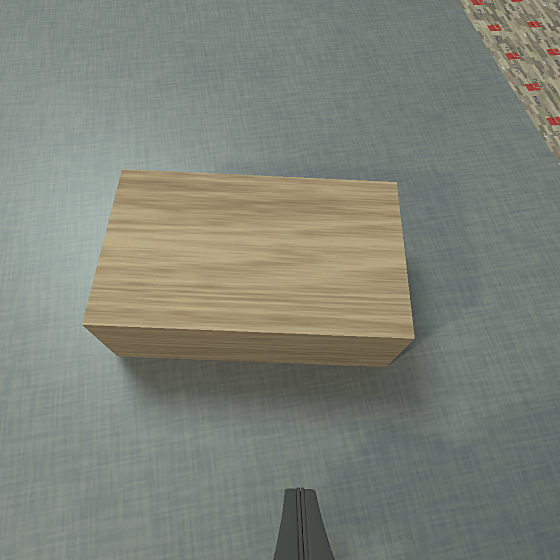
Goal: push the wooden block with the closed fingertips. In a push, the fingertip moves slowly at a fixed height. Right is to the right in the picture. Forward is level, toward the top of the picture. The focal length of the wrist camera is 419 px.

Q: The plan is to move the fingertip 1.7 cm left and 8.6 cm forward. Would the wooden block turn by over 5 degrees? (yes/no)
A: no
